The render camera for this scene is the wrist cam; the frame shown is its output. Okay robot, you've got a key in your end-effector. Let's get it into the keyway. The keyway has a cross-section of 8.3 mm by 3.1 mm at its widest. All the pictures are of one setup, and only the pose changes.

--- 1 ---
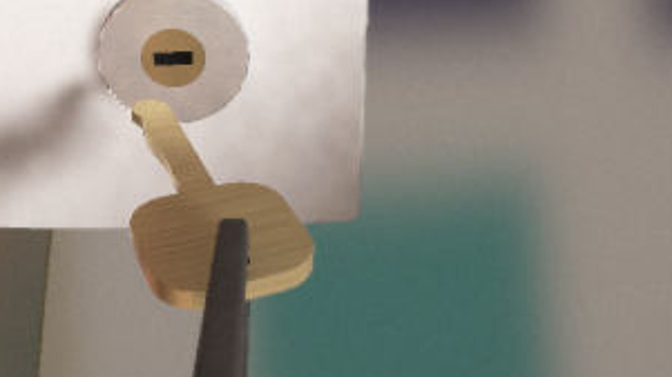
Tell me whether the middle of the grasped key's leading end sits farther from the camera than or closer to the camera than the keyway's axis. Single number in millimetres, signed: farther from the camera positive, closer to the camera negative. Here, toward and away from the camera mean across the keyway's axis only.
1

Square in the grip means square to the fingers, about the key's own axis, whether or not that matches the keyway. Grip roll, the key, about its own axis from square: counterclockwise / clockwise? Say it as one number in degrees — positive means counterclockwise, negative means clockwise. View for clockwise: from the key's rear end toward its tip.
0

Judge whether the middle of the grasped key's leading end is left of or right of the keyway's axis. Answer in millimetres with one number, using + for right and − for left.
-5
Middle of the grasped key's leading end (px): (144, 105)
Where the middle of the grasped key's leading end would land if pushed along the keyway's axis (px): (150, 60)
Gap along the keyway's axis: 19 mm

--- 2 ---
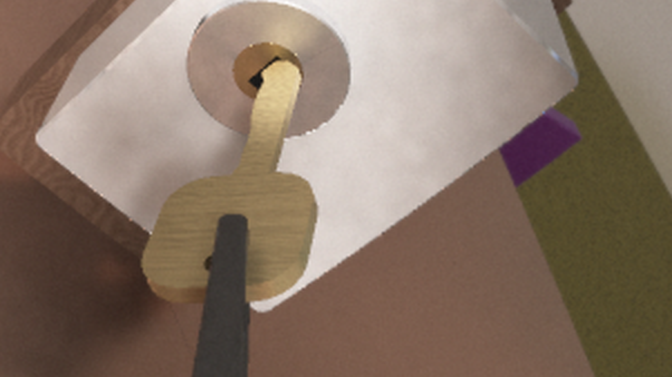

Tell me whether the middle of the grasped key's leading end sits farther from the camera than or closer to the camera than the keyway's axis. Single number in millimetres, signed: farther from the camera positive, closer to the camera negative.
-3

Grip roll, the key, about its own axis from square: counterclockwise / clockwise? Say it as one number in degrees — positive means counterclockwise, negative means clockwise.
12

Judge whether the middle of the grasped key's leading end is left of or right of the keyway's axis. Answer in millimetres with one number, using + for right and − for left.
3
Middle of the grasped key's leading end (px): (282, 66)
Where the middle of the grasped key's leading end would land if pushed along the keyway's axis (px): (283, 61)
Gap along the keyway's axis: 2 mm

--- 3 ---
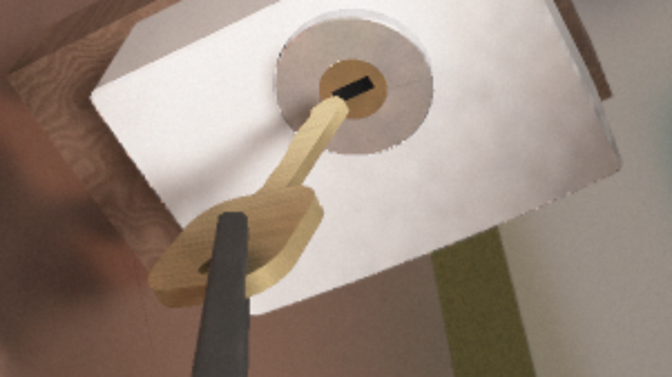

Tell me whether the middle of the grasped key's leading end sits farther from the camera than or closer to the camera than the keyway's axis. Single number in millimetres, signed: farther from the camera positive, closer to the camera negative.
-1

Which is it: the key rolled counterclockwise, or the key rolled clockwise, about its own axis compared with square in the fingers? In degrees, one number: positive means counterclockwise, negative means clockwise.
27

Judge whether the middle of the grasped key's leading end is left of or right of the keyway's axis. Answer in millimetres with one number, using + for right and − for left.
-3
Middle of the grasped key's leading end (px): (334, 102)
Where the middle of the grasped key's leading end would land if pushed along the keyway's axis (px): (337, 82)
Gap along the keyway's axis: 8 mm

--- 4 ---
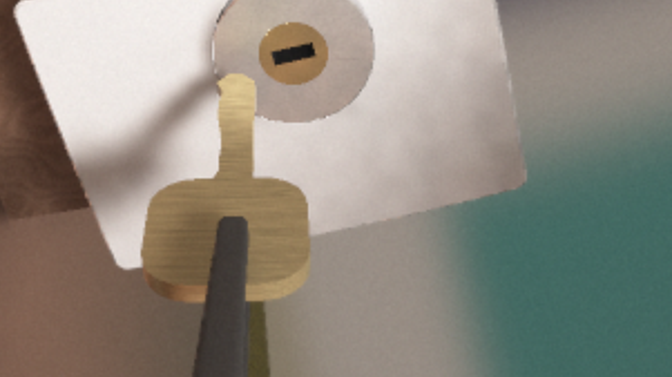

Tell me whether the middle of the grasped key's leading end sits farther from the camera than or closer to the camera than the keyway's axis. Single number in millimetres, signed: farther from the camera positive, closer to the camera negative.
3

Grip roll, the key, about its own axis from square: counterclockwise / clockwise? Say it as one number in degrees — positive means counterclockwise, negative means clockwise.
2

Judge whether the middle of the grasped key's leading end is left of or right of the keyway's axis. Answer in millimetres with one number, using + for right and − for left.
-11
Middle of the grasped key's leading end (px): (235, 78)
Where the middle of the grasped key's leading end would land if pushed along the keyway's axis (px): (236, 66)
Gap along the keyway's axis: 5 mm

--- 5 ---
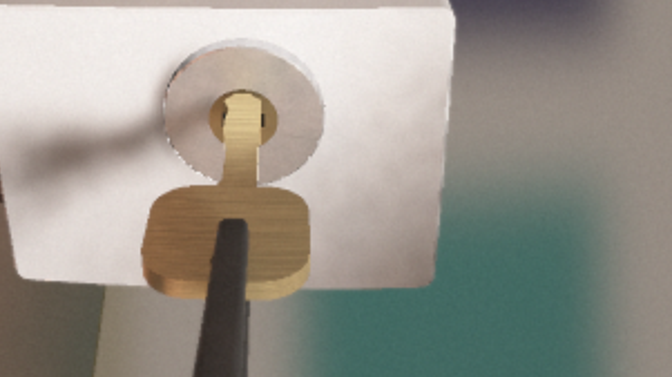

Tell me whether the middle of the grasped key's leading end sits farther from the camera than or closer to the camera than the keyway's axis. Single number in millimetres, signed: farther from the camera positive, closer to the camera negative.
-5

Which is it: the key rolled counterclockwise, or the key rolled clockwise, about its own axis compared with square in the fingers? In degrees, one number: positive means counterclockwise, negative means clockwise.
0

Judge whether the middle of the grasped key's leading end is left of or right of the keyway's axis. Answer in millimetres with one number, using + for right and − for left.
-1
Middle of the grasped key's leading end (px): (242, 98)
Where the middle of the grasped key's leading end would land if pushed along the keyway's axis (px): (242, 97)
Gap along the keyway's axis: 1 mm

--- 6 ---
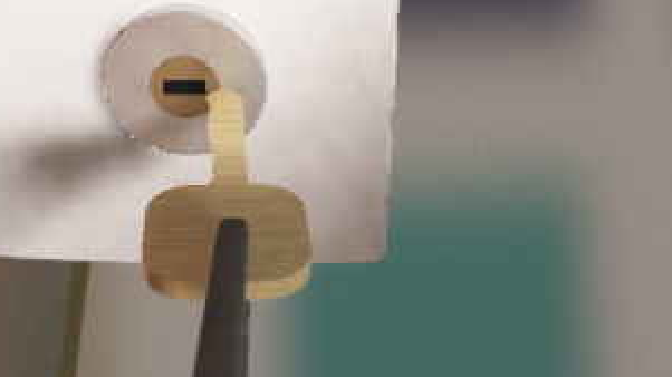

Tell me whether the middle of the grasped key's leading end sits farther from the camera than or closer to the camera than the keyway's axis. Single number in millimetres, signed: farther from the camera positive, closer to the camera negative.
1

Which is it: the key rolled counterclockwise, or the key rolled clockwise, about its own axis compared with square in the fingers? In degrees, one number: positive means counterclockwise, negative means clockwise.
-1

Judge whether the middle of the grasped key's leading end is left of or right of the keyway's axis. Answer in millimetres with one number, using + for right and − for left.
7
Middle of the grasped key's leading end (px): (222, 95)
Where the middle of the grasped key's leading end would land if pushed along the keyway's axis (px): (222, 95)
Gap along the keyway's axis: 0 mm

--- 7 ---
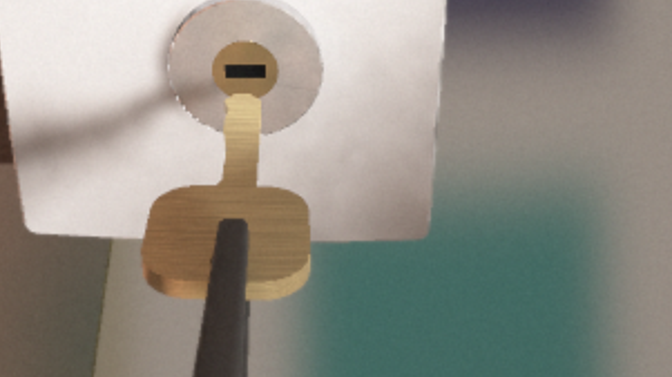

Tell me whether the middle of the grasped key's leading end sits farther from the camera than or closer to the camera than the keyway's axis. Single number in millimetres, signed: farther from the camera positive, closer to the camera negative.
0

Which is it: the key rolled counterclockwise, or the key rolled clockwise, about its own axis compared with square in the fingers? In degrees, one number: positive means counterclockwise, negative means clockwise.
0

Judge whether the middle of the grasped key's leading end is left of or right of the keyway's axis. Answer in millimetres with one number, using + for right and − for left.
0
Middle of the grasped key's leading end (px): (242, 98)
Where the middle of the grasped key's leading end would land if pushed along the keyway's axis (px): (245, 71)
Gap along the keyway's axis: 12 mm

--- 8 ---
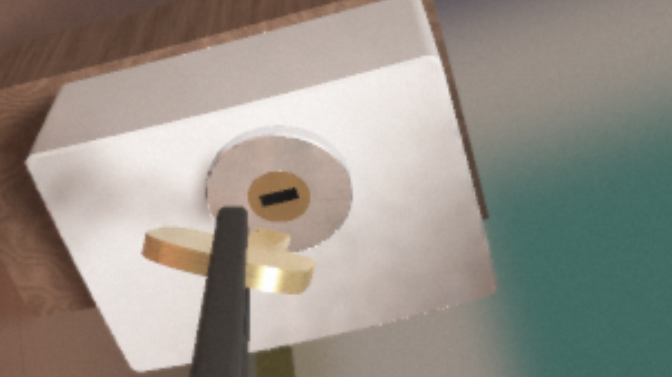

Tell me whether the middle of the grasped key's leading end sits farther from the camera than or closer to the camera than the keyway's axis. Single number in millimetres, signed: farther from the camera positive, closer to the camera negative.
-2

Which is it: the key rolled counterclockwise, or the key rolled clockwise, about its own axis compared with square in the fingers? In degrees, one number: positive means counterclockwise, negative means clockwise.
-8

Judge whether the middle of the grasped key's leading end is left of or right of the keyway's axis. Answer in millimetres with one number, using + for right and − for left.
-1
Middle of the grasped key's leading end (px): (272, 236)
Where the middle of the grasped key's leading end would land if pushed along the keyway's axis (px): (274, 187)
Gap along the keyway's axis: 18 mm
